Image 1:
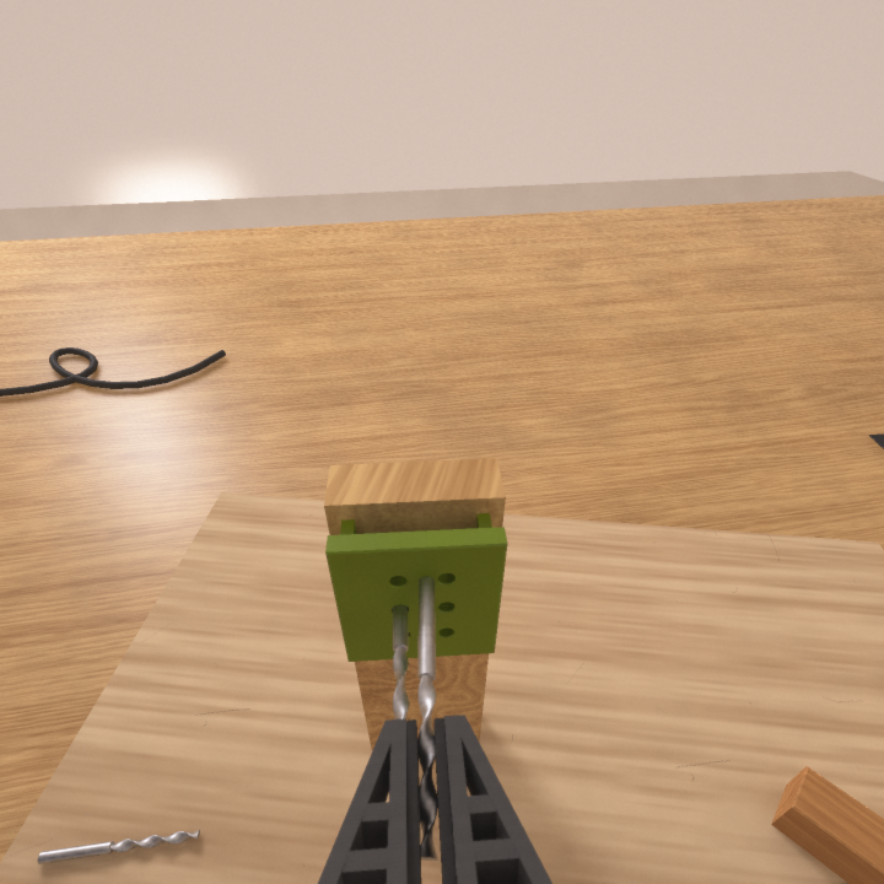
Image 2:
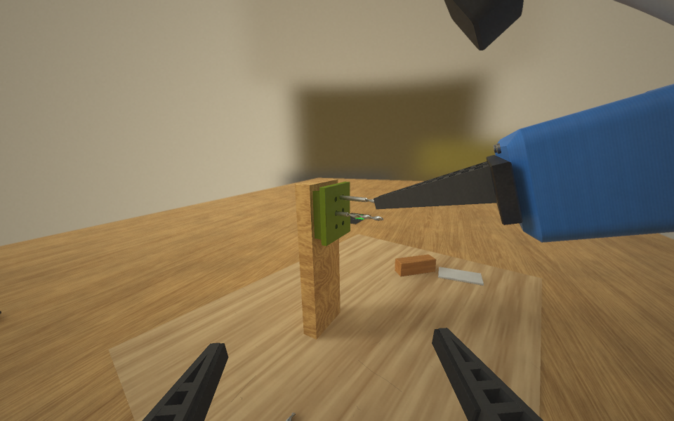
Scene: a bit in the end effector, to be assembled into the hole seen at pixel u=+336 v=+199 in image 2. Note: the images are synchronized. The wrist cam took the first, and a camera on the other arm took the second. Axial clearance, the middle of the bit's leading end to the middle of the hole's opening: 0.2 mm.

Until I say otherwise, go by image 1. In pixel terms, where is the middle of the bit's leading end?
(426, 579)
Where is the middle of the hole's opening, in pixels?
(398, 581)
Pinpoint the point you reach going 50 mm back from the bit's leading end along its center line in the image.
(428, 858)
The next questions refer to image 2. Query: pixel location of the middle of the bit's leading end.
(340, 197)
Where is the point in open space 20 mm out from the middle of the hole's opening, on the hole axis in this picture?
(359, 201)
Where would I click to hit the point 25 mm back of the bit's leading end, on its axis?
(369, 200)
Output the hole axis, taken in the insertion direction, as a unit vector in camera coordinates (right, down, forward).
[-0.87, -0.11, 0.49]
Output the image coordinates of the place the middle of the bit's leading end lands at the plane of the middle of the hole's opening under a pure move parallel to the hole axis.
(340, 197)
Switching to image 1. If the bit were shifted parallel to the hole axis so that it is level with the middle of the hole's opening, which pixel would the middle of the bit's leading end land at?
(426, 578)
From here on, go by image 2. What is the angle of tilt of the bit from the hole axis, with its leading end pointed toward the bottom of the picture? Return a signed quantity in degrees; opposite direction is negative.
-1
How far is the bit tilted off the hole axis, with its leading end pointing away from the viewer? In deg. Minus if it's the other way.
2
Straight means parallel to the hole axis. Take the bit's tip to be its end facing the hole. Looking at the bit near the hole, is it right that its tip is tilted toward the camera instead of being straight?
No
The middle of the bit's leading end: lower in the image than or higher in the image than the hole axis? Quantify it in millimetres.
higher, 1.9 mm
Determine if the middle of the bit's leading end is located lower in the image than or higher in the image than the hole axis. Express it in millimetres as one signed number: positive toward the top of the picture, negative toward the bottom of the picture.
1.9
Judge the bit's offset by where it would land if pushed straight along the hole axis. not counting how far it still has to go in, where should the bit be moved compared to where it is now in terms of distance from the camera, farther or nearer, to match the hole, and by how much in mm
nearer, 6.0 mm
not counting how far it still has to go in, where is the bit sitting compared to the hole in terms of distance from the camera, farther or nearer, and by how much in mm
farther, 6.0 mm
